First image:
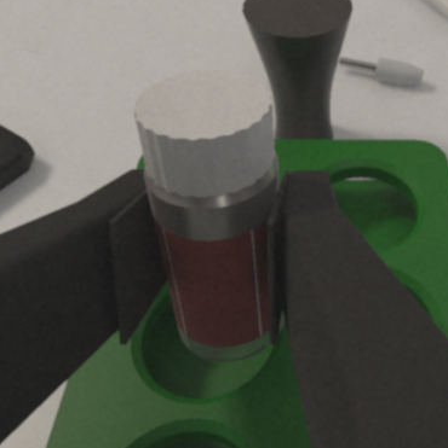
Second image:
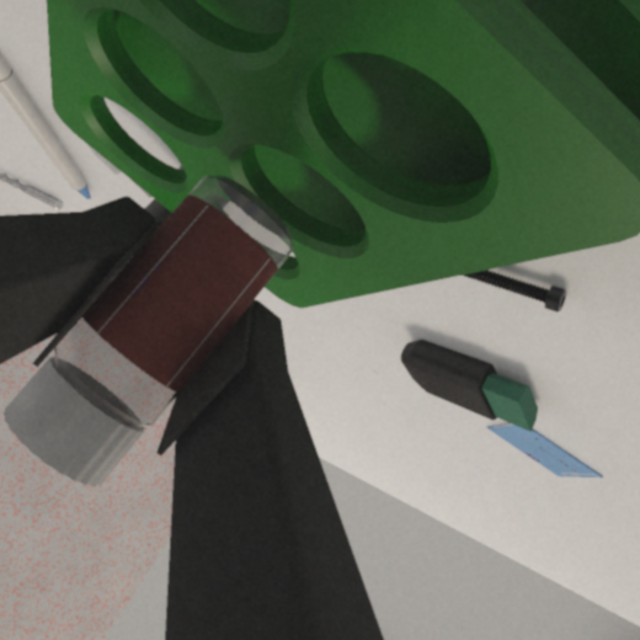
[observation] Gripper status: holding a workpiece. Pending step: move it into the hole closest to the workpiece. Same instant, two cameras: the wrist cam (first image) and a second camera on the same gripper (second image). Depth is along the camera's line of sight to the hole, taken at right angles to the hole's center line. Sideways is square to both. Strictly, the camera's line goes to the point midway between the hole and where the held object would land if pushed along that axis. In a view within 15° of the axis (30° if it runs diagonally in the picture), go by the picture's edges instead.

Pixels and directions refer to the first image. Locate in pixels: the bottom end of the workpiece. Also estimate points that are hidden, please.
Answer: (233, 321)

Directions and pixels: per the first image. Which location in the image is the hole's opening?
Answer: (208, 328)

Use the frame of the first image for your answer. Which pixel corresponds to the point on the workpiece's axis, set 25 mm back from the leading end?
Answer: (223, 246)

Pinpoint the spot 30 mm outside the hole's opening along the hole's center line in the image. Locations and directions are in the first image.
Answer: (186, 260)

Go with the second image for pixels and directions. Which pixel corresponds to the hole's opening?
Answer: (296, 205)

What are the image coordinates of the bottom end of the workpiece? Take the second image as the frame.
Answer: (253, 208)

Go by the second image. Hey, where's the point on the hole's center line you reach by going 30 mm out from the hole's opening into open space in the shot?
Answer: (217, 311)

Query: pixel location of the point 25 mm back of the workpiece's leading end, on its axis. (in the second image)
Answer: (177, 299)

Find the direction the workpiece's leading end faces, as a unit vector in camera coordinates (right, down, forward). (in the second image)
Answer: [0.61, -0.76, 0.23]

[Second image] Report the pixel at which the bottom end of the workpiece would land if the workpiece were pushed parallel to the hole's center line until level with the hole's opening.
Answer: (275, 180)

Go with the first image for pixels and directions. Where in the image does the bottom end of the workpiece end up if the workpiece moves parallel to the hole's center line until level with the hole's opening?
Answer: (237, 337)

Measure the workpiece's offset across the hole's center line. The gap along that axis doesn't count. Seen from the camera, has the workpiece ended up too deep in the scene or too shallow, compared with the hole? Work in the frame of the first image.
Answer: Too shallow

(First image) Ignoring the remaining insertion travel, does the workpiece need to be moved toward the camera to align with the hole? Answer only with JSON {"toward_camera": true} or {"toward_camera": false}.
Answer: {"toward_camera": false}

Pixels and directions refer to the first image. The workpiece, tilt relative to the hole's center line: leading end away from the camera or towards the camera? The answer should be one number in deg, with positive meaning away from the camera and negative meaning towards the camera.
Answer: -8.2

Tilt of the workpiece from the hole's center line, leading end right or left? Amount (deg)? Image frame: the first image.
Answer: 4.4° left
